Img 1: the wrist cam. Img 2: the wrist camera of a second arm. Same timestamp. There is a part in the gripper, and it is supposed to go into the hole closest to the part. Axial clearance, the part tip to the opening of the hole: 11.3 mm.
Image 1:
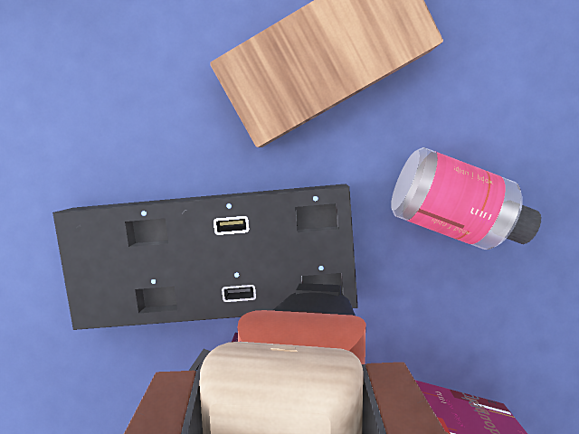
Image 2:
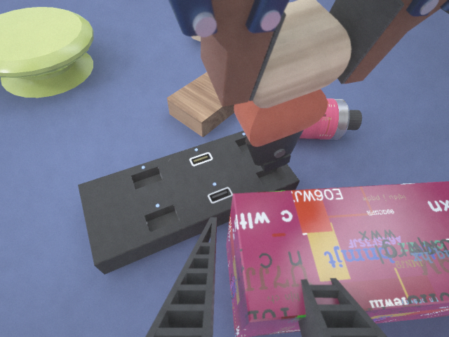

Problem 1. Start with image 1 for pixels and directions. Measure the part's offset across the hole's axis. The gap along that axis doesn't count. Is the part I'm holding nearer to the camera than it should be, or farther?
It's nearer than it should be.
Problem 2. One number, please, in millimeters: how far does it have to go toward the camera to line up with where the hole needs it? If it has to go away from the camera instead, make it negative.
-1.0 mm
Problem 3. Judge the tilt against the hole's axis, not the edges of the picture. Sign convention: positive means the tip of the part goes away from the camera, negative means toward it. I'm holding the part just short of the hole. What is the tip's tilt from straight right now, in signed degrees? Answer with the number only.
-2
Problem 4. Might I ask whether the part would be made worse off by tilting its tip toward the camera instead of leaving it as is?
Yes
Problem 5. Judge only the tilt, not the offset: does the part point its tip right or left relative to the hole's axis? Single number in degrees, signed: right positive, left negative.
9
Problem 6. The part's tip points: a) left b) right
b
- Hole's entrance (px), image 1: [322, 286]
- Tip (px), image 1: [320, 293]
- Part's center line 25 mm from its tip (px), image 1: [312, 319]
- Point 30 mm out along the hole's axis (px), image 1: [326, 312]
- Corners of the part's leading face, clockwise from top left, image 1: [305, 283], [336, 284], [336, 303], [305, 301]
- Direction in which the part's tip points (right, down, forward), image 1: [0.18, -0.20, 0.96]
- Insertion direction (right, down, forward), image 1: [0.02, -0.16, 0.99]
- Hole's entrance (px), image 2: [271, 175]
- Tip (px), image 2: [272, 163]
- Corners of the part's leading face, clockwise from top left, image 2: [260, 162], [279, 155], [285, 165], [265, 172]
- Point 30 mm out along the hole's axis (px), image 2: [281, 143]
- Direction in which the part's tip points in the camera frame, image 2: [0.09, 0.50, 0.86]
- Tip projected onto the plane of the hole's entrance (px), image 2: [269, 174]
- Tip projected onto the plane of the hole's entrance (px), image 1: [319, 284]
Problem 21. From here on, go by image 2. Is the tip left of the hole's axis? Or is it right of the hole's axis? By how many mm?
1.5 mm left
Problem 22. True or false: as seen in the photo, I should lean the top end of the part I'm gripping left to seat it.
False
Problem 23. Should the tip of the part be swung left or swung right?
It should be swung left.
